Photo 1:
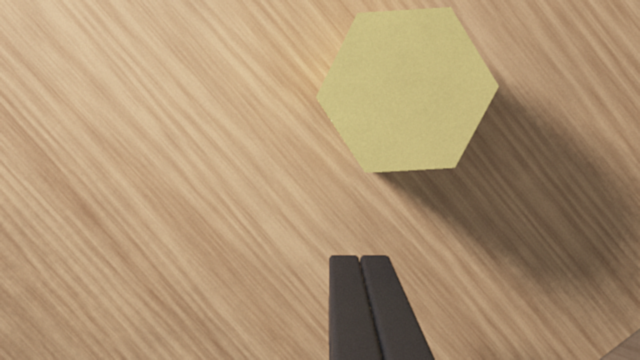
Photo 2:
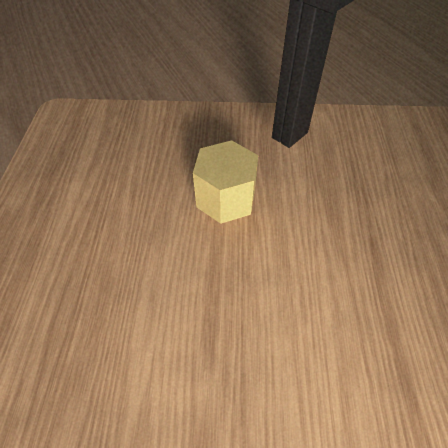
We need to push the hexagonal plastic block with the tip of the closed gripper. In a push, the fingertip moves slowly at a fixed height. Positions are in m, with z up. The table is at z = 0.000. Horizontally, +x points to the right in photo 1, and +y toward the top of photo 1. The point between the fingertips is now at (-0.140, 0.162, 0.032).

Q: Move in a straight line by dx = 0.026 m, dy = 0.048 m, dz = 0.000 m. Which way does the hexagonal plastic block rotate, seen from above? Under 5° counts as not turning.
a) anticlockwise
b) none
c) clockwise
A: a

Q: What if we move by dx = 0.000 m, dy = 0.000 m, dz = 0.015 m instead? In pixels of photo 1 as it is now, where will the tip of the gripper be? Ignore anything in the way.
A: (362, 314)

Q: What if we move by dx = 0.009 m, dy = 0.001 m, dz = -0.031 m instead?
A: (377, 259)

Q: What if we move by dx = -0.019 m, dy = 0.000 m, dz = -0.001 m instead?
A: (290, 293)

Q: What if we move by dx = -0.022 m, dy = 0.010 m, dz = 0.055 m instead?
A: (256, 349)
